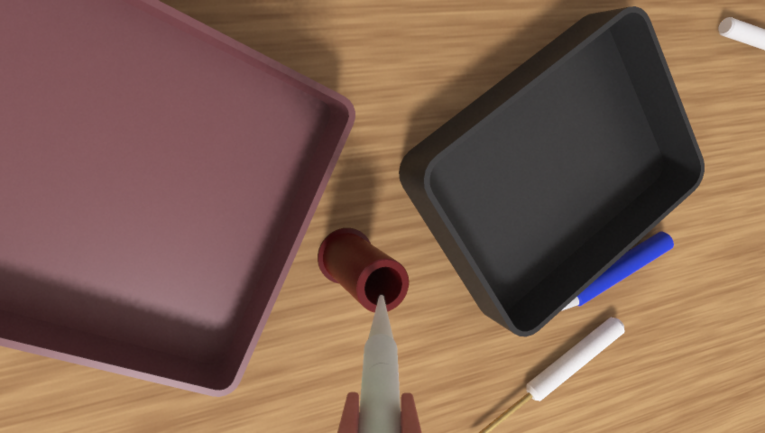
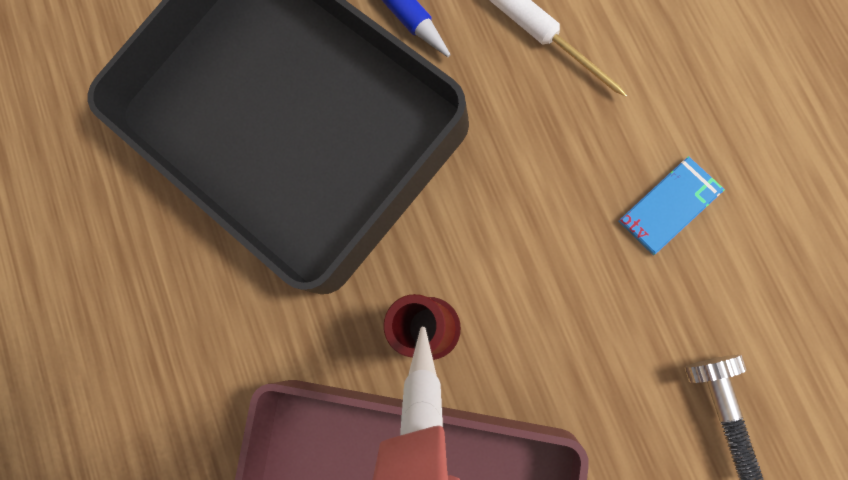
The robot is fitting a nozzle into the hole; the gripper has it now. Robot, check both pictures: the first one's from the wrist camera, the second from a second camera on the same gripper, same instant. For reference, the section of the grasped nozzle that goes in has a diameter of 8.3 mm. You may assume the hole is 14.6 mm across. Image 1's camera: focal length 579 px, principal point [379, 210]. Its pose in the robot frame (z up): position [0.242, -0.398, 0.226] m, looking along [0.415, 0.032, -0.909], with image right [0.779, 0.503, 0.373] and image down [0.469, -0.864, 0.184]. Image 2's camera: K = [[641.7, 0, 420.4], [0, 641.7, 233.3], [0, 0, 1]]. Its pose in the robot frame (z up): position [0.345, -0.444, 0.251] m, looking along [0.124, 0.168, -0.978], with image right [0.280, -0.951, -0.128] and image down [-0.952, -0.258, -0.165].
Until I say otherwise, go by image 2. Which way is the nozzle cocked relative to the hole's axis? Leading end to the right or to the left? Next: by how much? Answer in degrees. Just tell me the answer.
left, 6.5 degrees
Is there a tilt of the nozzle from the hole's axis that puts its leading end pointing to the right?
no
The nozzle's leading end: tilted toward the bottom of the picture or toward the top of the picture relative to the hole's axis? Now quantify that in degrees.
up, 21.3 degrees
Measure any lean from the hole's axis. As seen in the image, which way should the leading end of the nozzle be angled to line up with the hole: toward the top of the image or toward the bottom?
bottom
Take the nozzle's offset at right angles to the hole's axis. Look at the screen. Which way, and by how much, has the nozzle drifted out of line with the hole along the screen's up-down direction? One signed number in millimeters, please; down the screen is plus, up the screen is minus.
+1.2 mm
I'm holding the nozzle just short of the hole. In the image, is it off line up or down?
down
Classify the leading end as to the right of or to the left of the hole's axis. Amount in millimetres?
right, 3.2 mm
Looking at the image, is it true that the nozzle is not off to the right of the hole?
No
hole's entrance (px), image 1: [383, 286]
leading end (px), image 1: [381, 297]
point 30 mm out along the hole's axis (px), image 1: [420, 315]
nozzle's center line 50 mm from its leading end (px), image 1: [380, 362]
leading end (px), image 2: [422, 329]
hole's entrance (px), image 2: [414, 325]
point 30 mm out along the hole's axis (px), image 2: [399, 322]
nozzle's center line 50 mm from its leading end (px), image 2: [422, 401]
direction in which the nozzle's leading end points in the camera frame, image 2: [0.01, -0.20, 0.98]
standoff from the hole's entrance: 3.0 mm
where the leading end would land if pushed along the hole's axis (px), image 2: [424, 329]
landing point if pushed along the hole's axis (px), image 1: [378, 294]
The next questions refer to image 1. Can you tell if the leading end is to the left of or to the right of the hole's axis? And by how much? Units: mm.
left, 2.1 mm
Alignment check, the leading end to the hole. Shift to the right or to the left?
right
